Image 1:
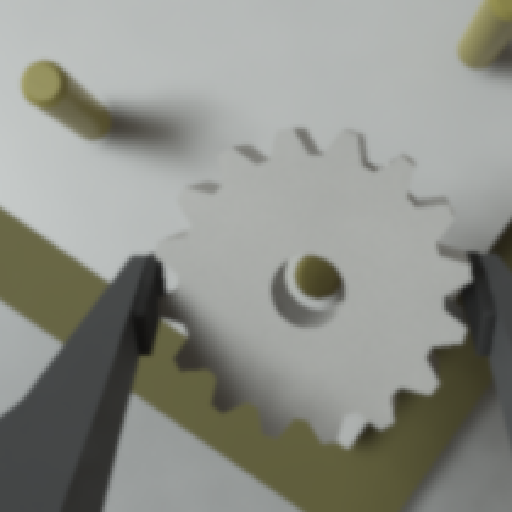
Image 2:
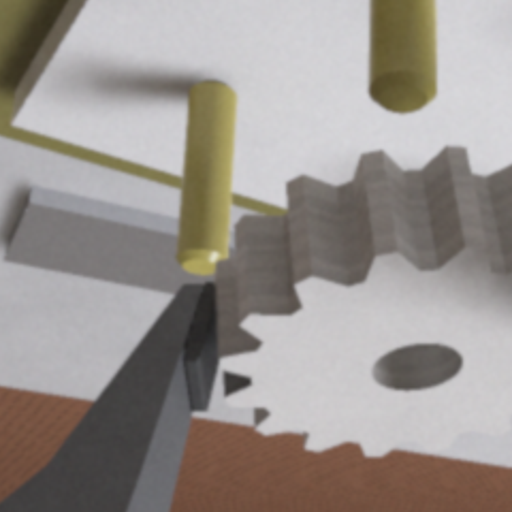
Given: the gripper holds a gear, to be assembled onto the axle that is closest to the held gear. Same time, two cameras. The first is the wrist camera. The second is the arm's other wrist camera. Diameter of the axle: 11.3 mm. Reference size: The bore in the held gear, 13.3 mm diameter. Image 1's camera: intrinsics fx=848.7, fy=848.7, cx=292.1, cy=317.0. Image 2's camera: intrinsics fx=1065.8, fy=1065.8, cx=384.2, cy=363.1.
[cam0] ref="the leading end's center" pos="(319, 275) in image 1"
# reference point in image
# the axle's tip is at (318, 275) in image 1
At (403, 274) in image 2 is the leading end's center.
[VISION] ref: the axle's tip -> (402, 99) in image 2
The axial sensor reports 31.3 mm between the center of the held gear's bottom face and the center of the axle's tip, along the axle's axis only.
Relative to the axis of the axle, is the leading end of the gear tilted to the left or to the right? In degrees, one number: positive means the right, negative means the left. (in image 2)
-7
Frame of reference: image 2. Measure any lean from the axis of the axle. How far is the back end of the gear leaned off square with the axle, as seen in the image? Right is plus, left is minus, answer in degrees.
7°
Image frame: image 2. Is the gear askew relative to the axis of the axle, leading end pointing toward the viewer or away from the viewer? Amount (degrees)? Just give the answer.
away, 11°
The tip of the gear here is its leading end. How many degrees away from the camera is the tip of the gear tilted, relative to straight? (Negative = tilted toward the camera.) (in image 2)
11°
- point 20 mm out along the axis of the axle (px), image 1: (319, 273)
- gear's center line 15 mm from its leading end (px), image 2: (416, 358)
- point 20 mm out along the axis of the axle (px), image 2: (402, 210)
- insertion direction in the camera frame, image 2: [0.01, -0.94, 0.34]
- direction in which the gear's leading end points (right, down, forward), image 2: [-0.11, -0.85, 0.51]
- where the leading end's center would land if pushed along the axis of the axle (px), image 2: (403, 97)
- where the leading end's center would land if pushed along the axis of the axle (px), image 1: (318, 278)
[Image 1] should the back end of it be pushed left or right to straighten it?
right
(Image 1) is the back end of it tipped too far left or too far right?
left
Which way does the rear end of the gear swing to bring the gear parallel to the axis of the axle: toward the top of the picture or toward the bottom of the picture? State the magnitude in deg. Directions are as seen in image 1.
up, 11°
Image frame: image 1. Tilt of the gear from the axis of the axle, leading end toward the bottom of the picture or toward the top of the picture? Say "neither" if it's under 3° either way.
up
